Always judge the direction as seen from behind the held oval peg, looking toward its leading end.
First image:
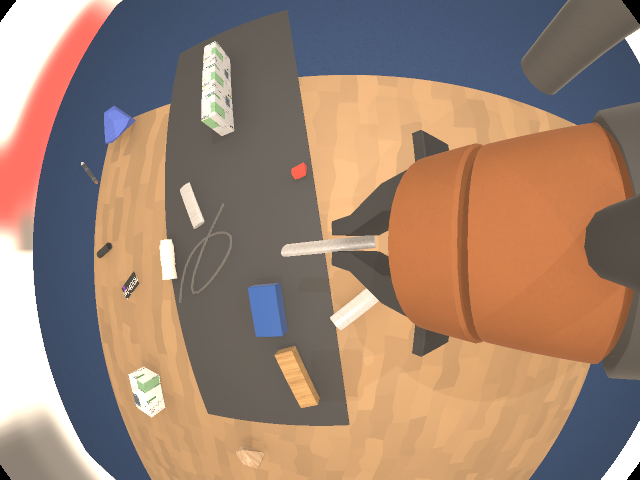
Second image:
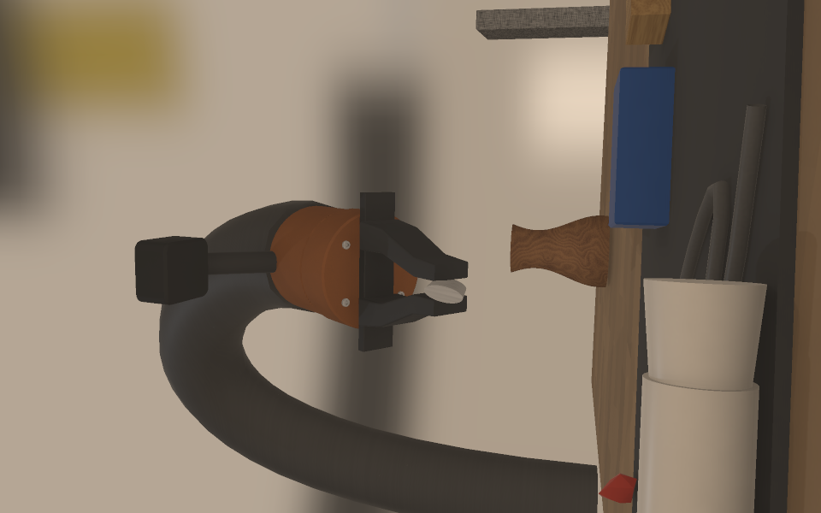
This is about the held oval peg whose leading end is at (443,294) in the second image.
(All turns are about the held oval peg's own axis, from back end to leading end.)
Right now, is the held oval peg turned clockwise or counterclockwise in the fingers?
Counterclockwise
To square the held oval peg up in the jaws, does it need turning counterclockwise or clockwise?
Clockwise
